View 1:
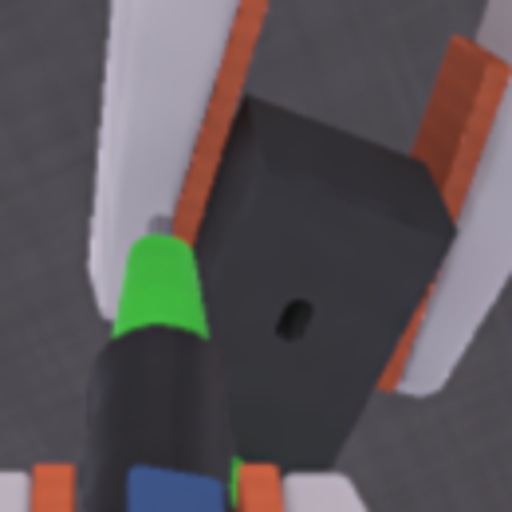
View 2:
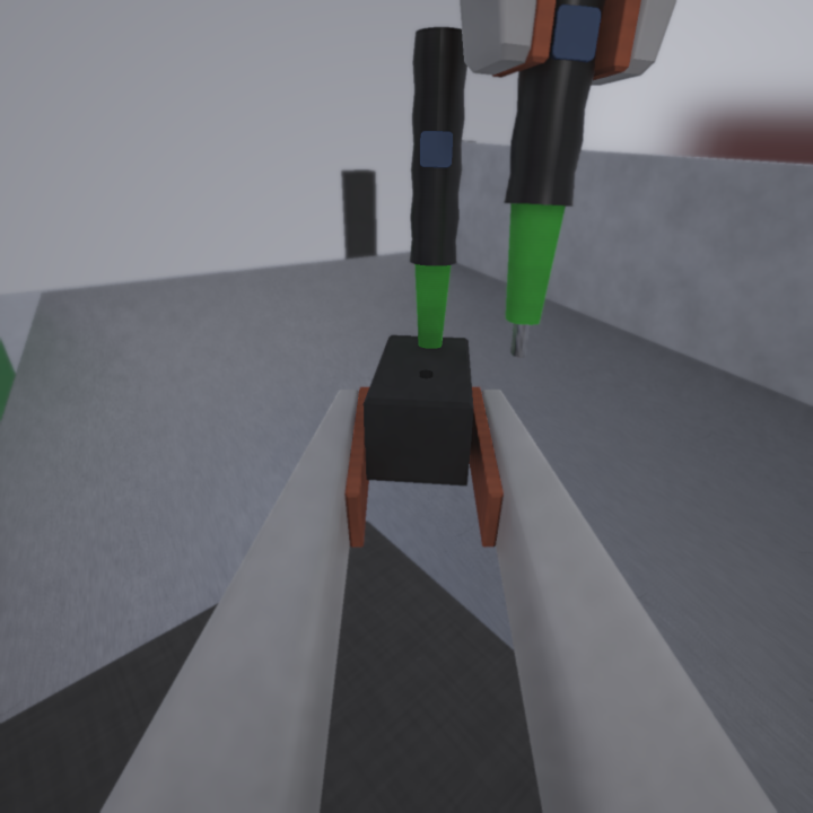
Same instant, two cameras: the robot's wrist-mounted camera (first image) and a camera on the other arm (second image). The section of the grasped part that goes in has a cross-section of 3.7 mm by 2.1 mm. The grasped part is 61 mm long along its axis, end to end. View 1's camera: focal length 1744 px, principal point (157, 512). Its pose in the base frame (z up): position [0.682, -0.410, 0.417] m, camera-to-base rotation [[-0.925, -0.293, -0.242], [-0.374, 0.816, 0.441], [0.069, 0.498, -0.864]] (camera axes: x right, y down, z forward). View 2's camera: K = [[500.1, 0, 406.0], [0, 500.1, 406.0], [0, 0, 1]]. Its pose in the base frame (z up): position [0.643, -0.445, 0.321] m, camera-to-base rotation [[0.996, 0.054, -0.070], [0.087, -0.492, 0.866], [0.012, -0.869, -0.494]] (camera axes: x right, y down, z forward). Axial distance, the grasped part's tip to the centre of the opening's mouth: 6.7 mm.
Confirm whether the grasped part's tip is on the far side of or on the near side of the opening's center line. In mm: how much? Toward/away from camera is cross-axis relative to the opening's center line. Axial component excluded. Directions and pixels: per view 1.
near side, 13.5 mm
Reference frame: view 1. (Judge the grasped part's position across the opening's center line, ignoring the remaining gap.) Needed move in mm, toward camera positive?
-13.5 mm
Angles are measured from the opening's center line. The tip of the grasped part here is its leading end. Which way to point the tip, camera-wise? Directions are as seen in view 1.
Away from the camera.
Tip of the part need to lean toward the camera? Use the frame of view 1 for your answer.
No
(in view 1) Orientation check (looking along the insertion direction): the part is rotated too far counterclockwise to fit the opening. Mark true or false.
True
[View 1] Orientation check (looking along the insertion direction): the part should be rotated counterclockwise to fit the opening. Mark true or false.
False
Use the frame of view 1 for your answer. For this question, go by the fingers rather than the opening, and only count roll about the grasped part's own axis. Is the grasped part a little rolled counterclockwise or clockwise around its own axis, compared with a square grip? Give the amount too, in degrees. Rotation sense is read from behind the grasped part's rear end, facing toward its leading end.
clockwise, 10°
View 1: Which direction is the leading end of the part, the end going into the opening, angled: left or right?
right
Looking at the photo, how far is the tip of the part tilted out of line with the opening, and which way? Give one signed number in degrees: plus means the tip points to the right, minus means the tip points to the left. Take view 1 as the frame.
4°
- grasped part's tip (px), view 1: (158, 233)
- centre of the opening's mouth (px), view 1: (294, 320)
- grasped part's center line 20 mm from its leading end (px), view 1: (157, 369)
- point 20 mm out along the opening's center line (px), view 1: (324, 440)
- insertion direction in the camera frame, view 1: [-0.05, -0.55, 0.83]
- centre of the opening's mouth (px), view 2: (426, 374)
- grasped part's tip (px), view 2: (517, 354)
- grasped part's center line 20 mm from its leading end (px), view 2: (534, 227)
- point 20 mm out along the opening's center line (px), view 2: (429, 264)
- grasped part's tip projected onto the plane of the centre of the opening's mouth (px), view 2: (513, 391)
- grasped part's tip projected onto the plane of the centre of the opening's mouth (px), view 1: (154, 199)
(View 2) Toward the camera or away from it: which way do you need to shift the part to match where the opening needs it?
Away
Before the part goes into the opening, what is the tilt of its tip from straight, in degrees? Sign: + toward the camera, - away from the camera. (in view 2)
+4°
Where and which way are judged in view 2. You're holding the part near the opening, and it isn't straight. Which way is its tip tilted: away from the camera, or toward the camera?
toward
